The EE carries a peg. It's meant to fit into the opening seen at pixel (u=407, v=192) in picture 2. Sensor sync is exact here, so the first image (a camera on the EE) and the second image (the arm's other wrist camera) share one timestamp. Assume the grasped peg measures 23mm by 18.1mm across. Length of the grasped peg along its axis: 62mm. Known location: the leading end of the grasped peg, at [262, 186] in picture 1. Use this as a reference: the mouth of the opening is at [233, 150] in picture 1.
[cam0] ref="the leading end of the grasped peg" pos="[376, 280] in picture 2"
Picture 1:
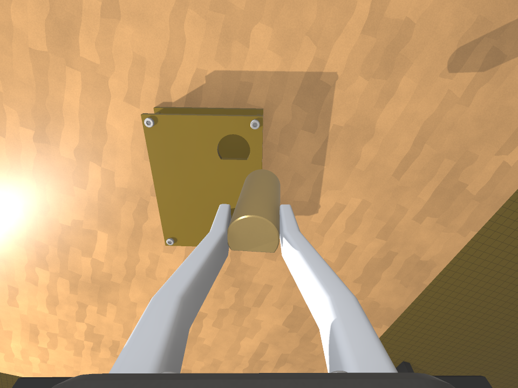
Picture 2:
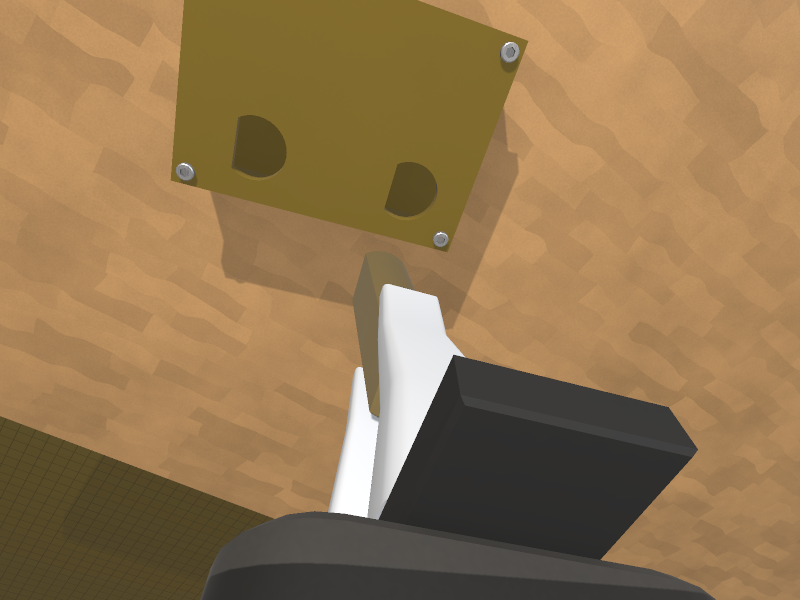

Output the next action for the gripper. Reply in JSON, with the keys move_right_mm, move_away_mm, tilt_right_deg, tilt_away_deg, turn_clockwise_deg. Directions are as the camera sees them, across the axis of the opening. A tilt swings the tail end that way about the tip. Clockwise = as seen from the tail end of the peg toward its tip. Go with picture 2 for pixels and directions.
{"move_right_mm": 16.9, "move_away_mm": -16.9, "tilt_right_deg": -6, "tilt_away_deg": 1, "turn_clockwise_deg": 0}
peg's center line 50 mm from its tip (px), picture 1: [255, 225]
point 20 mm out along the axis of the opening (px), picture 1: [230, 160]
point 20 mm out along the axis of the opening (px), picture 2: [412, 207]
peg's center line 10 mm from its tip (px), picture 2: [379, 292]
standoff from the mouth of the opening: 42.8 mm
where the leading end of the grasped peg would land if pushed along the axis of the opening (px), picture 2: [374, 234]
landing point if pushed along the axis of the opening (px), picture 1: [262, 161]
